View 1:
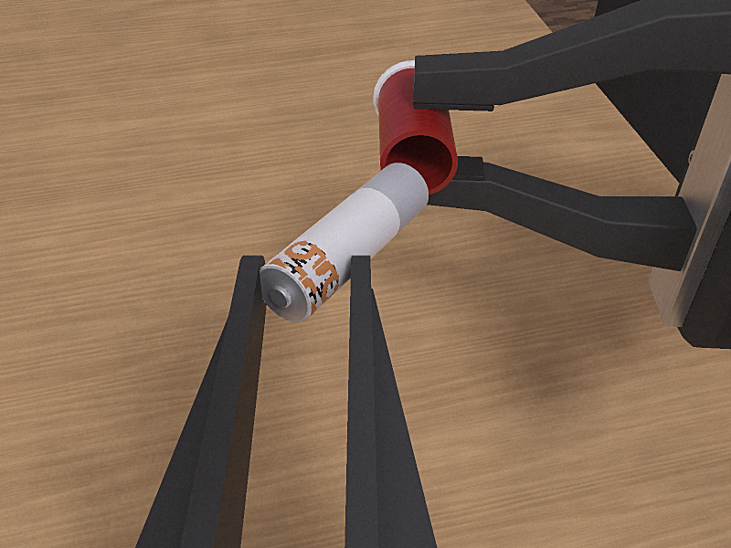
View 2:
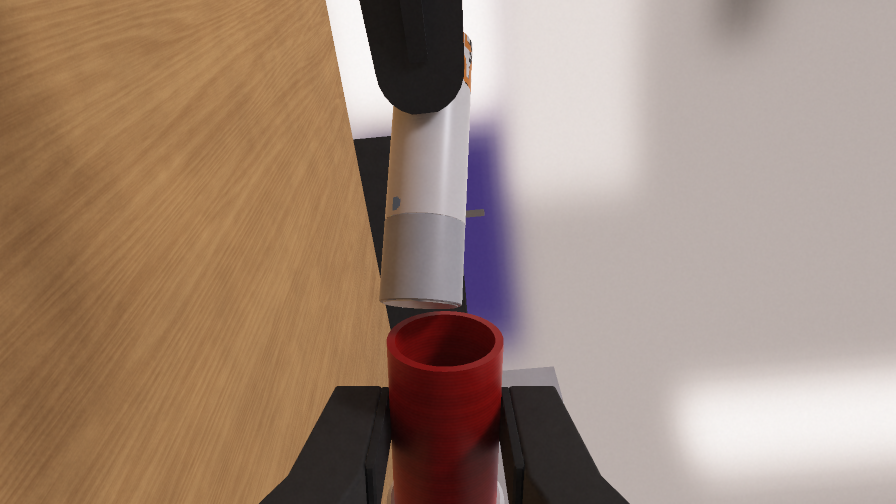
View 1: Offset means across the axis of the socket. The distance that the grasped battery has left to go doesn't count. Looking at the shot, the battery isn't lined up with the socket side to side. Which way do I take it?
Right

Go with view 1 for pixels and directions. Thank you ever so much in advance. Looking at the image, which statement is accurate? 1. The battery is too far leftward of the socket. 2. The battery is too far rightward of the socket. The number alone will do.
1

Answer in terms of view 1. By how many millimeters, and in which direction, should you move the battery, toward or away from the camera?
3.8 mm toward the camera

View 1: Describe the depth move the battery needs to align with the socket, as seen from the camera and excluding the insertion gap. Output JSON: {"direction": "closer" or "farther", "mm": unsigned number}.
{"direction": "closer", "mm": 3.8}

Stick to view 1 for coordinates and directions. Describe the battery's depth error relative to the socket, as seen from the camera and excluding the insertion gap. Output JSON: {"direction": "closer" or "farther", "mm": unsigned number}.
{"direction": "farther", "mm": 3.8}

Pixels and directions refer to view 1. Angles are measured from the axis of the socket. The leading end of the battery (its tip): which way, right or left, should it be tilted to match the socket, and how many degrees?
Left, 32°

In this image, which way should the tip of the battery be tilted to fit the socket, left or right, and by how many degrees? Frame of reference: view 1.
Left, 32 degrees

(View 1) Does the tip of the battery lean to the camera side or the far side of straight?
It leans to the far side, by 7°.

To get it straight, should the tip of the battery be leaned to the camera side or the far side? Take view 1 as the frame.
Lean it 7° to the camera side.

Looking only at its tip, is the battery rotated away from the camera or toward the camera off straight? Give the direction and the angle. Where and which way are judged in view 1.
Away from the camera, 7°
